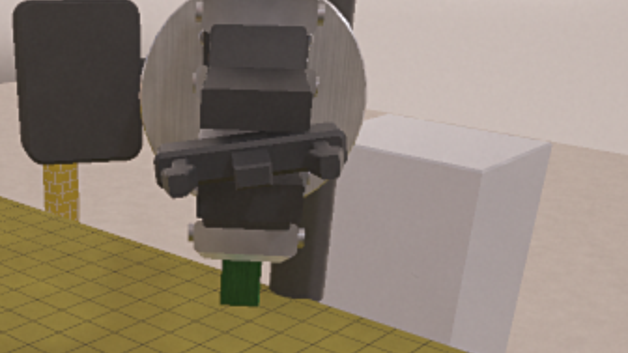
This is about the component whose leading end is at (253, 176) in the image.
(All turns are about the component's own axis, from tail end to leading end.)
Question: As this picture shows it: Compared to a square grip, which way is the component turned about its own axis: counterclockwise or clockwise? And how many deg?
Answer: 9° counterclockwise
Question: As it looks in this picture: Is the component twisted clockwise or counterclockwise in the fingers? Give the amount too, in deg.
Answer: 9° counterclockwise
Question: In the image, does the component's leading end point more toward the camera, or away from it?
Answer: Toward
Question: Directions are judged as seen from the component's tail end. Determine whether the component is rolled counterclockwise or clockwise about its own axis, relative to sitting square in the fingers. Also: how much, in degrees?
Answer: 9° clockwise
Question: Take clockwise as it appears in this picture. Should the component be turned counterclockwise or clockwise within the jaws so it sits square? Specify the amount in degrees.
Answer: 9° clockwise
